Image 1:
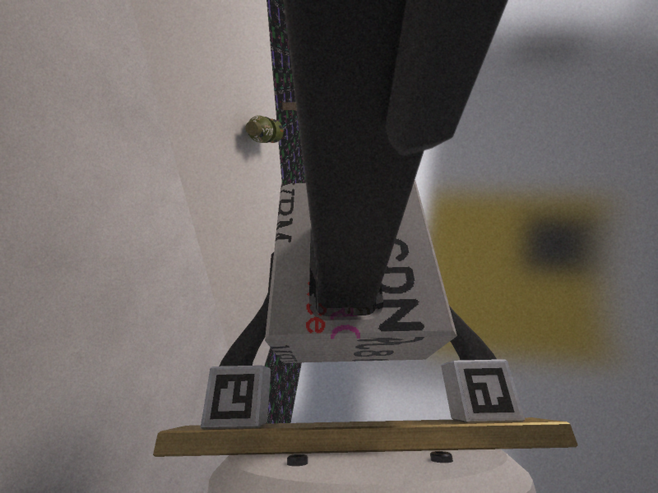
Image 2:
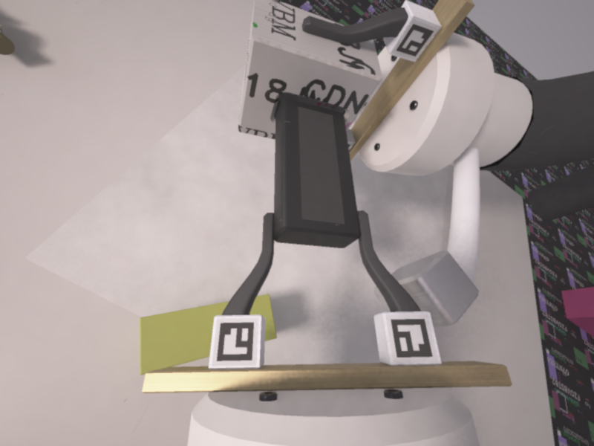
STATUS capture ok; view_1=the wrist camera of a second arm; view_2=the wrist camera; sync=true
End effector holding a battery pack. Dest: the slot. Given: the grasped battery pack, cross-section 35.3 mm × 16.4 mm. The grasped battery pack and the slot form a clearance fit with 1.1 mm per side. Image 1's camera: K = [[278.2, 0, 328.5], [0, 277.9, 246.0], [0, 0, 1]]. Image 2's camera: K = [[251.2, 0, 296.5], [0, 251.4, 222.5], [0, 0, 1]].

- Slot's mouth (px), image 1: [343, 258]
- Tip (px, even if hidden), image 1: [345, 257]
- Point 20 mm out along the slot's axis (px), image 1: [345, 220]
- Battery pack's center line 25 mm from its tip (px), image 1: [348, 207]
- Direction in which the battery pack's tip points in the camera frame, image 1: [0.02, 0.54, 0.84]
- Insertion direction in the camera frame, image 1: [0.02, 0.54, 0.84]
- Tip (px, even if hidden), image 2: [309, 116]
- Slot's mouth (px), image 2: [309, 116]
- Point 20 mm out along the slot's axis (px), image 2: [311, 145]
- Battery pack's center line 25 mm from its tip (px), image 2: [311, 152]
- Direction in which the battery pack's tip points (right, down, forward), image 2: [-0.02, -0.91, 0.42]
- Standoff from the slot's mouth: 0 mm
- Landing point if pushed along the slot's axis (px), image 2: [309, 116]
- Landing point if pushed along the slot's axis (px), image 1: [345, 257]
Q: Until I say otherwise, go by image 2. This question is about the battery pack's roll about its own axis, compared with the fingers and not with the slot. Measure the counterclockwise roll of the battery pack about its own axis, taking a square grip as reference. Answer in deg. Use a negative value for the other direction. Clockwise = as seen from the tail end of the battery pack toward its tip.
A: -18.8
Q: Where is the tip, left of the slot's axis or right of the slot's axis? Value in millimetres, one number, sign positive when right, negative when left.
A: 0
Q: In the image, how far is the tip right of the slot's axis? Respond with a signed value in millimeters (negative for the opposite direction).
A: 0
